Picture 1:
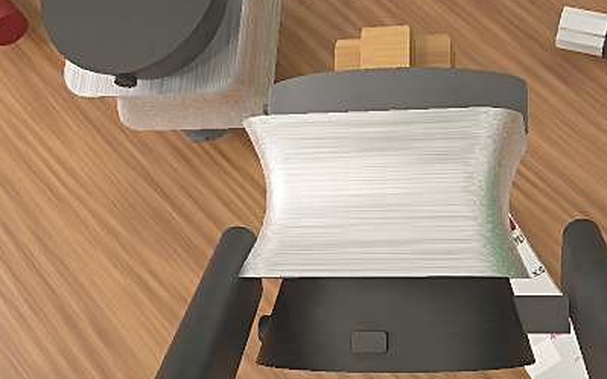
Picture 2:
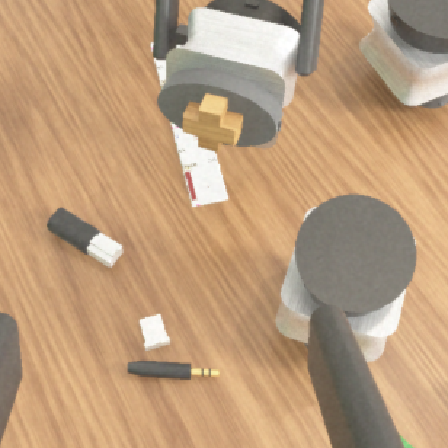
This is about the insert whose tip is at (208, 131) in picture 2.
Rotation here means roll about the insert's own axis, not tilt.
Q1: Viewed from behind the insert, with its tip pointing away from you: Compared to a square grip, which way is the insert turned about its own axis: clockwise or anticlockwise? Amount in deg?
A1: Anticlockwise, 9°

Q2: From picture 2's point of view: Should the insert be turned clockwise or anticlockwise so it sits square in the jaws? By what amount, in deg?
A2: Anticlockwise, 9°
